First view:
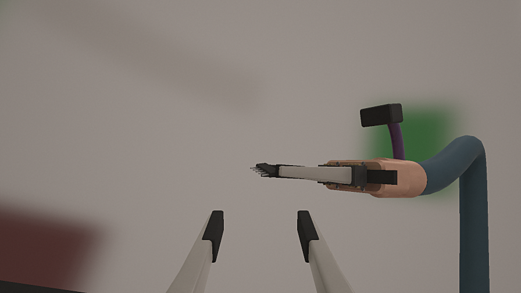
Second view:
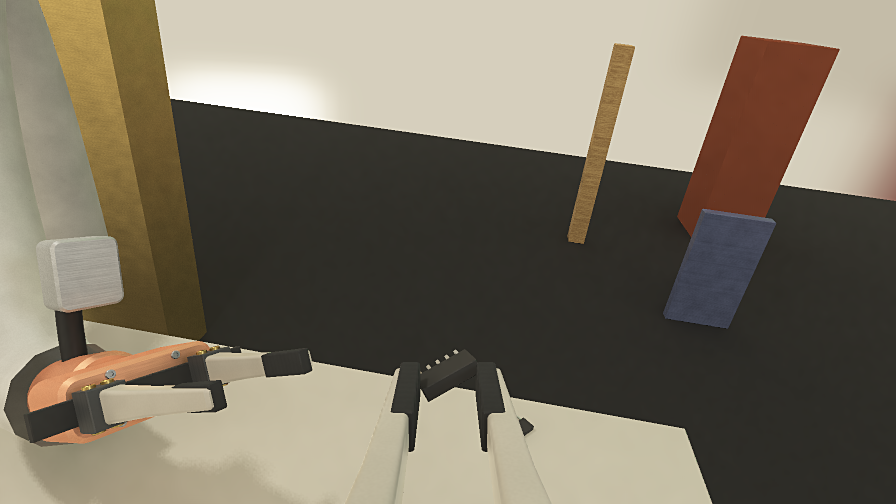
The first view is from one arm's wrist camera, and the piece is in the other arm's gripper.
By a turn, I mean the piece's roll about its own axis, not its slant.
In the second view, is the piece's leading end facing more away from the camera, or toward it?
Away
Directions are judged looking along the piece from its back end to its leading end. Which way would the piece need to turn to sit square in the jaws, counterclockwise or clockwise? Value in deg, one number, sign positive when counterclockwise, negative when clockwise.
-26
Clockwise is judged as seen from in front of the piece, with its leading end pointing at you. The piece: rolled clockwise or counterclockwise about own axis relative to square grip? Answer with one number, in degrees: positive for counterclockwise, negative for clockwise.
-26
